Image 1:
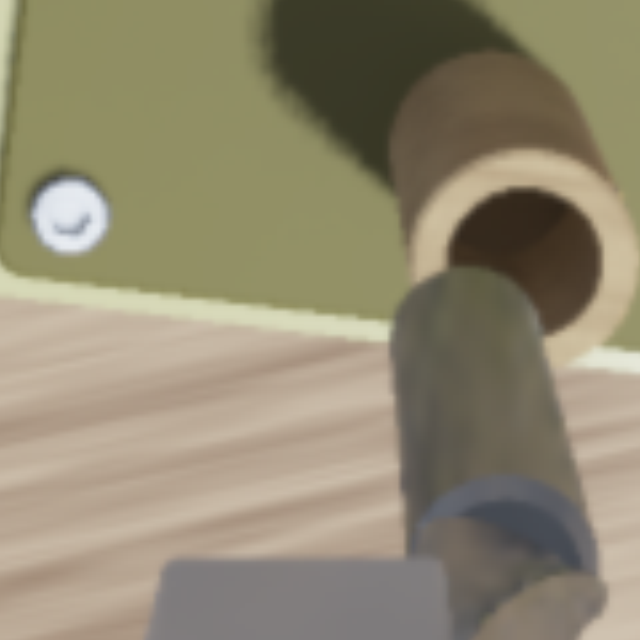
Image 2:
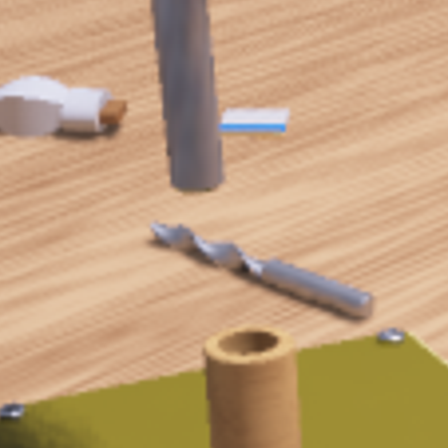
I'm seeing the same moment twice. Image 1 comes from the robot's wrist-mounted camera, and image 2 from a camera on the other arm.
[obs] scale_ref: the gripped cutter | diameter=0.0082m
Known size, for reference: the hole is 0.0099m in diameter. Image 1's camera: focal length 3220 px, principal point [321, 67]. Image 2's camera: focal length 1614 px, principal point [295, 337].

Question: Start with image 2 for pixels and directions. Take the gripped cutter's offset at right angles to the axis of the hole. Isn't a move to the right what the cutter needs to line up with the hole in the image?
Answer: Yes
